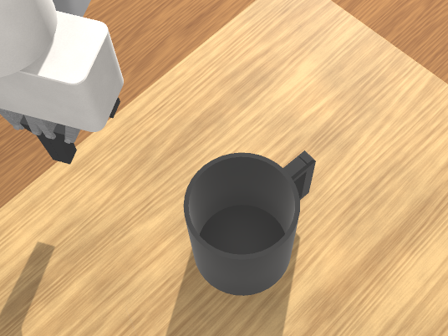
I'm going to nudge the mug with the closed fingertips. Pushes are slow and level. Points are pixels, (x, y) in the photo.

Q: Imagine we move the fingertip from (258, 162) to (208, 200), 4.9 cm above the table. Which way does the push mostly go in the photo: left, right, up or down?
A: left

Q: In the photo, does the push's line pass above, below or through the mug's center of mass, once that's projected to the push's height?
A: Above it

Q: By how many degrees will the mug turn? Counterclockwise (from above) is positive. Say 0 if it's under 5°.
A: 34
